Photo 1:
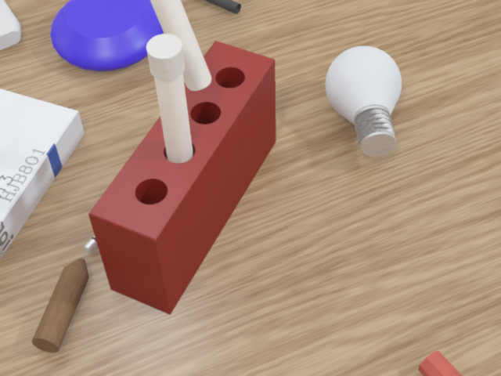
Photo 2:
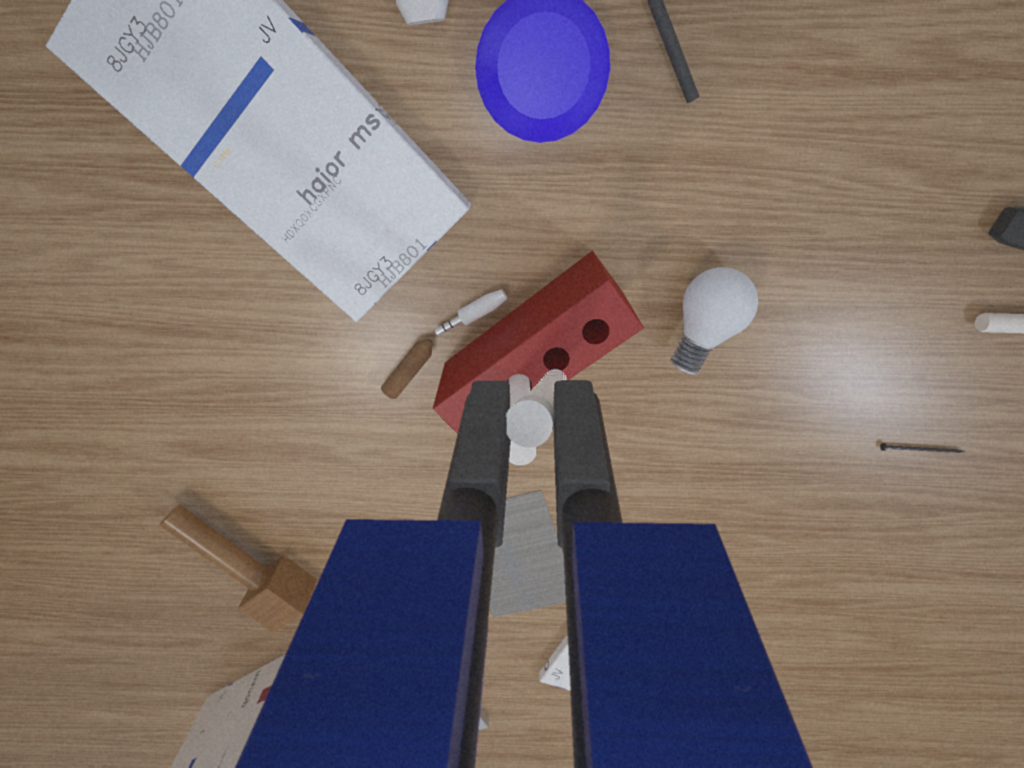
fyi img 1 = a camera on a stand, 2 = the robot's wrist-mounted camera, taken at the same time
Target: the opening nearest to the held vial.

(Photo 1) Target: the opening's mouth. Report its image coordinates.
(205, 112)

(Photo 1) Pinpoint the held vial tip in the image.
(199, 84)

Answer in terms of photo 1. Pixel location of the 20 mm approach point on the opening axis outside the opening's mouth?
(201, 69)

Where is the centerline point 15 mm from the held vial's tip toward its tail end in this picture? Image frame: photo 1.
(183, 43)

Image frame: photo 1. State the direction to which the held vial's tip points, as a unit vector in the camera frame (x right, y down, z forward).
[0.31, 0.76, 0.57]

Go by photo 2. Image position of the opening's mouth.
(556, 359)

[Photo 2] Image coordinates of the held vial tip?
(555, 380)

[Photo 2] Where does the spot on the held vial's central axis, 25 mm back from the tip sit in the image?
(549, 389)

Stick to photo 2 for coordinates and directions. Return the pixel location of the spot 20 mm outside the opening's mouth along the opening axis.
(560, 383)

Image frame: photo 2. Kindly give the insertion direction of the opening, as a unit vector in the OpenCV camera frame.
[0.01, -0.46, 0.89]

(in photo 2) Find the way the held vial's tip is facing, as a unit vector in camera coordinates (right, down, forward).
[0.15, -0.12, 0.98]

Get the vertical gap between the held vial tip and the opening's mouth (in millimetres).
15.4

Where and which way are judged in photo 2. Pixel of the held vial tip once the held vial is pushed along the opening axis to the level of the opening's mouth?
(552, 362)

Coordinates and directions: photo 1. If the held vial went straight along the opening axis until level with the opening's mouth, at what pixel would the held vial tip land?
(203, 116)

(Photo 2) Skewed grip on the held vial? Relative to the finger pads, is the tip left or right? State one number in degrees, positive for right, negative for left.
6

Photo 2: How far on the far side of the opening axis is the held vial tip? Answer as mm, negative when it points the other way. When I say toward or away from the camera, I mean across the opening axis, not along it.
1.0

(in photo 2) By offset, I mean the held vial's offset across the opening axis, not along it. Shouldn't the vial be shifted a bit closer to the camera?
Yes

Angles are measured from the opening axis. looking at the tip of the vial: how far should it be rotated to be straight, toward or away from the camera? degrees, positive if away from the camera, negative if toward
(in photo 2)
-22°

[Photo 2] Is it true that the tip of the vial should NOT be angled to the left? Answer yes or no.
no

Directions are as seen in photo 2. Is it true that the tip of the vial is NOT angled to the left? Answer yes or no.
yes
